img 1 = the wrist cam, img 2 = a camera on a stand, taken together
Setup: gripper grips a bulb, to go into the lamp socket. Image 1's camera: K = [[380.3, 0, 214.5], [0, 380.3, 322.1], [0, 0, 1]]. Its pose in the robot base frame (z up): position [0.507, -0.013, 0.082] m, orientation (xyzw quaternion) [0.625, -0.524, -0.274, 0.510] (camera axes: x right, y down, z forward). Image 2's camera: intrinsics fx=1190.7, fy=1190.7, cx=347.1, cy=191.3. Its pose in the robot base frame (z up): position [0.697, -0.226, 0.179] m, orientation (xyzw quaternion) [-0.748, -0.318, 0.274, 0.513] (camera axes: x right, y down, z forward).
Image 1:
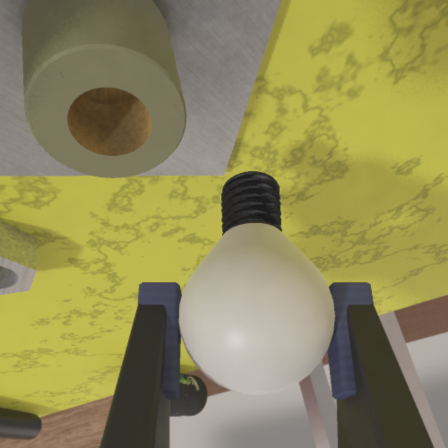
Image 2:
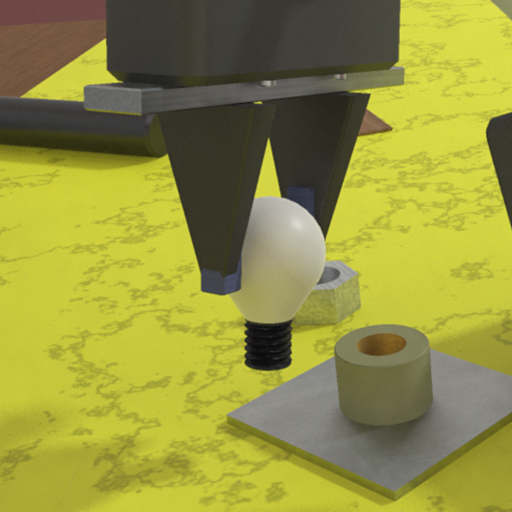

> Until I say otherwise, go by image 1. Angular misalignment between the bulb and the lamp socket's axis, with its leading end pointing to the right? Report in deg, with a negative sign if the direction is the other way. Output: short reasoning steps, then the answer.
Leading end at [250, 190]
30 mm back along its center line: [254, 306]
If it were straight, that would be at [281, 304]
The difference has a component of 27.0 px to the left
At about 4.73 px/mm, that's 27.0 / 4.73 = 5.7 mm
Its back end leans asin(5.7 / 30) = 11° that way, so its leading end points to the right
Answer: 11

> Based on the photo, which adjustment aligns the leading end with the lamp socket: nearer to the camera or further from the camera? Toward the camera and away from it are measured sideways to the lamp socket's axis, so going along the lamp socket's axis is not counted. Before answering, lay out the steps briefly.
Image 1: leading end at [250, 190], lamp socket at [110, 124]
Image 2: leading end at [267, 363], lamp socket at [381, 344]
Let g be the gap along the axis, d the offset away from image 1's camera, and s the offset to the right in image 1
s ≈ 25.4 mm
In image 1 it looks 14.5 mm out along the axis: 0.67 g + 0.72 d - 0.17 s = 14.5
In image 2 it looks -32.7 mm across the axis (right is positive): -0.89 d - 0.45 s = -32.7
Solving: g = 2.4 mm, d = 23.9 mm
Answer: nearer

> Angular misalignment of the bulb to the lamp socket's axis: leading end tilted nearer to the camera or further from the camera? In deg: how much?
further, 1°
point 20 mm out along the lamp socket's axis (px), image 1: [122, 216]
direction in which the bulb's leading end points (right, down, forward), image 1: [0.00, -0.94, 0.34]
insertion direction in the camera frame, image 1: [-0.19, -0.92, 0.33]
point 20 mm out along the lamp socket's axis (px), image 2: [376, 282]
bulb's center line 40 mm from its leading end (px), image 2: [269, 226]
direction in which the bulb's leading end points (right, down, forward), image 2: [-0.02, 0.99, 0.17]
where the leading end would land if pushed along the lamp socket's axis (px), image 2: [268, 372]
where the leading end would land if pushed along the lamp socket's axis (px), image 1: [247, 181]
